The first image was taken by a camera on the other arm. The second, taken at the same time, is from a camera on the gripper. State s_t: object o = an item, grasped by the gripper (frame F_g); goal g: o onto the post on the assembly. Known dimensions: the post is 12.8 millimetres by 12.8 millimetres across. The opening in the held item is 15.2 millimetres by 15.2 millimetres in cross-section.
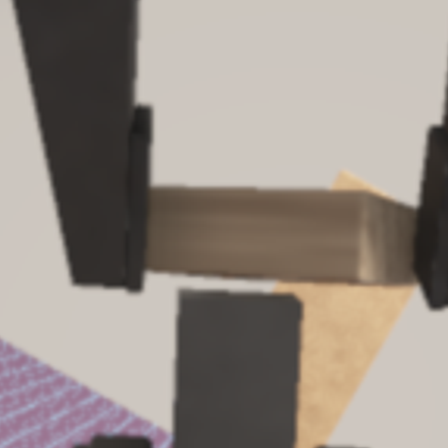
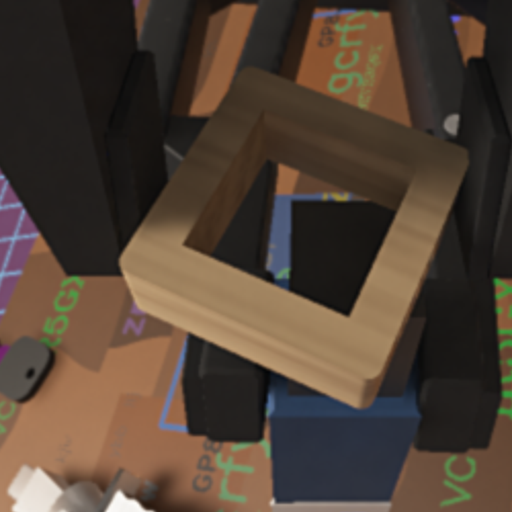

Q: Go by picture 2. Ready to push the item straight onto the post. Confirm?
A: Not yet. Swing the item's tail end 4° farther from the camera, pivoting on its leading end. Roll it 24° counterclockwise, as seen from its tail end. Shift the item 5.1 mm right. Then slide it straight on.
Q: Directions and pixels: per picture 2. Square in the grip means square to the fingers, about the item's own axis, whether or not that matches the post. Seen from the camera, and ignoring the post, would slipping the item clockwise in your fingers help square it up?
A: No
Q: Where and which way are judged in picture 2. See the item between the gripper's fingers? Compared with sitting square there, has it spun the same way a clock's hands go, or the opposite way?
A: It has spun the same way as a clock's hands, by 24°.
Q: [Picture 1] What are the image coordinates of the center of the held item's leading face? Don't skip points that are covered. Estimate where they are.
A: [287, 280]
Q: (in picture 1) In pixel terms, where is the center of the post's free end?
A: [238, 294]
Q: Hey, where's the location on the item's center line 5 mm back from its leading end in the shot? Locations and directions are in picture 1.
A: [289, 233]
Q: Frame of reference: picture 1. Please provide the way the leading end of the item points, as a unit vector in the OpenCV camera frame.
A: [-0.05, 1.00, 0.08]
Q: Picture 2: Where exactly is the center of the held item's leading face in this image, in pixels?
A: [303, 249]
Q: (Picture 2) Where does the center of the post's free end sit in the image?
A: [355, 256]
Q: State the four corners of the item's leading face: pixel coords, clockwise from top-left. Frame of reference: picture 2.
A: [249, 114], [458, 198], [368, 414], [131, 306]
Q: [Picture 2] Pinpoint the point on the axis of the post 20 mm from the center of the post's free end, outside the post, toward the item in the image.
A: [372, 129]
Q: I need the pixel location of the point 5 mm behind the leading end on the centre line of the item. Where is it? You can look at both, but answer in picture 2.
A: [303, 225]
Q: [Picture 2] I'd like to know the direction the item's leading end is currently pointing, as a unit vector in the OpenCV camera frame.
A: [-0.05, 0.54, 0.84]
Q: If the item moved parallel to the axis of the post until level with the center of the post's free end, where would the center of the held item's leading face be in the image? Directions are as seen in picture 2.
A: [302, 258]
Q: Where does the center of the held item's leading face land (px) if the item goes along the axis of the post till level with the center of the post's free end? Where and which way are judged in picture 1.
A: [286, 296]
